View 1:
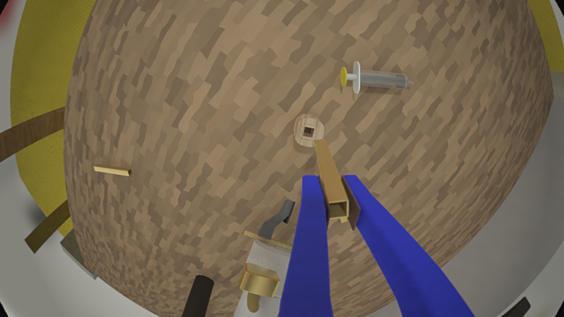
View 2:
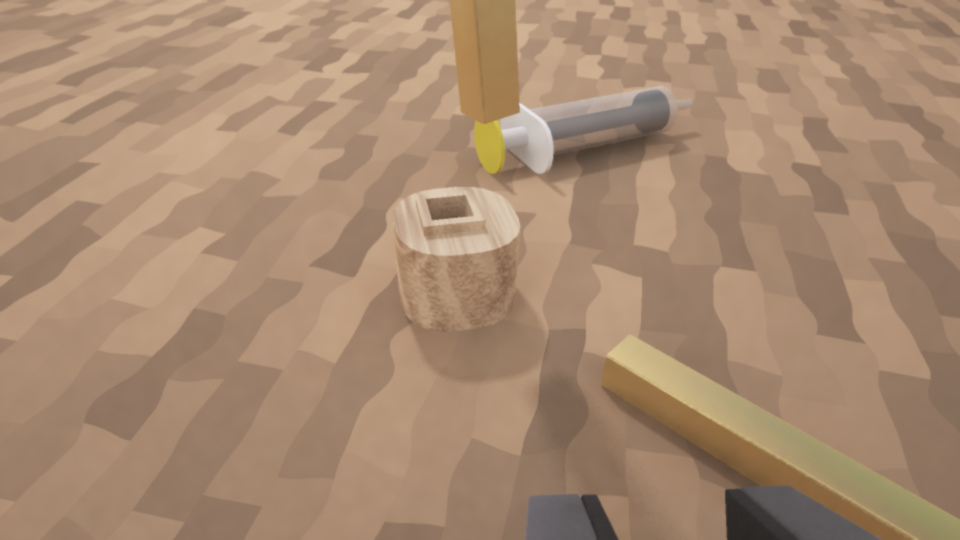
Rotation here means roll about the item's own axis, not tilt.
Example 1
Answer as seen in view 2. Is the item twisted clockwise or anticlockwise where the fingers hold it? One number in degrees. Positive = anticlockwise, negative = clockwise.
10
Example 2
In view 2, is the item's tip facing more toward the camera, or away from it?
away
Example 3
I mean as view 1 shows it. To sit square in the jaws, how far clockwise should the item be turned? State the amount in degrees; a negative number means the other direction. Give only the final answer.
10
